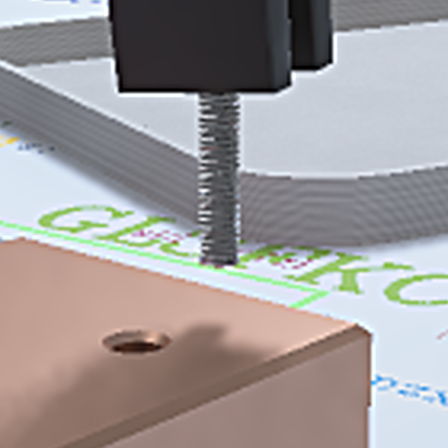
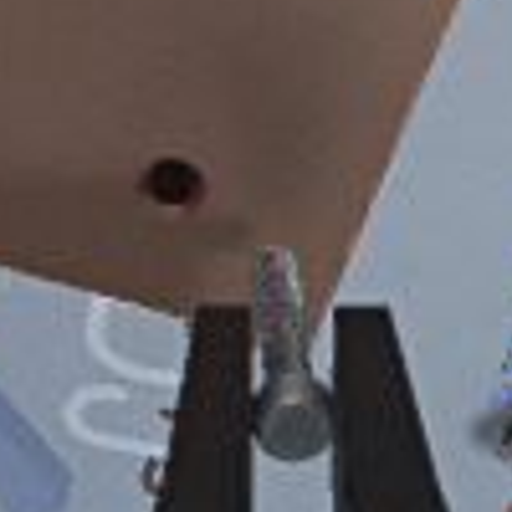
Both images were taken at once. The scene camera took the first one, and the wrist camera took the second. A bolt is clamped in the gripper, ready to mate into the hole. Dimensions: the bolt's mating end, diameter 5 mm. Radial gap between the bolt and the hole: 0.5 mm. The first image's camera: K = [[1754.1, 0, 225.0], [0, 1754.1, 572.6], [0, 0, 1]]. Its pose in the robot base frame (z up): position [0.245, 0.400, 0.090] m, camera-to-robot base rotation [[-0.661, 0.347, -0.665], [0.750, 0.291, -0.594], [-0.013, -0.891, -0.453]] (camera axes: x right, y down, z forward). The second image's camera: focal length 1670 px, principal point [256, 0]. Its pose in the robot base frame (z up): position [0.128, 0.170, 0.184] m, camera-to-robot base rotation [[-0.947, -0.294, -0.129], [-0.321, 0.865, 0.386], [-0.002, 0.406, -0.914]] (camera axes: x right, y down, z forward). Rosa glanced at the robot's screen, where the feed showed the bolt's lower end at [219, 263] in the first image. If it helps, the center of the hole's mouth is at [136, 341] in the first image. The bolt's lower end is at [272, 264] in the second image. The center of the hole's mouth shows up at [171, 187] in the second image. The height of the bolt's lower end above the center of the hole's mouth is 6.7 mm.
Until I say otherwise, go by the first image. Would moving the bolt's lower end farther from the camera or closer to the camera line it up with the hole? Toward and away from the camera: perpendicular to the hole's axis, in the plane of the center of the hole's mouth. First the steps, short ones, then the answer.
The first image: tip at [219, 263], hole at [136, 341]
The second image: tip at [272, 264], hole at [171, 187]
Let g be the gap along the axis, d the offset away from the first image's camera, and s the offset to the right in the first image
s ≈ 9.9 mm
In the first image it looks 8.9 mm out along the axis: 0.94 g + 0.33 d - 0.01 s = 8.9
In the second image it looks 11.8 mm across the axis (right is positive): 0.86 d + 0.51 s = 11.8
Solving: g = 6.8 mm, d = 7.8 mm
=> Closer

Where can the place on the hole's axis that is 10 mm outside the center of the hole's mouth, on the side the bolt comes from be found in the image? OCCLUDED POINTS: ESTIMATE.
[133, 257]

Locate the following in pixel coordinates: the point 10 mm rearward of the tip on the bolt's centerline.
[219, 178]

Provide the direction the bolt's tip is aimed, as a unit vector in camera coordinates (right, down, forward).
[0.00, 0.92, 0.39]

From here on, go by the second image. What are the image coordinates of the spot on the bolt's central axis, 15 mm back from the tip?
[283, 343]

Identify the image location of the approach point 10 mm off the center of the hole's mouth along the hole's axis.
[166, 235]

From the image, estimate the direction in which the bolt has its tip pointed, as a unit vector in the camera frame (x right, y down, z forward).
[-0.07, -0.39, 0.92]

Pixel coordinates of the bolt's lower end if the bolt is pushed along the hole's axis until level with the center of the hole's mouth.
[272, 231]

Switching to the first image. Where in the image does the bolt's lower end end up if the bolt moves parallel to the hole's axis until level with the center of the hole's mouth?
[219, 317]
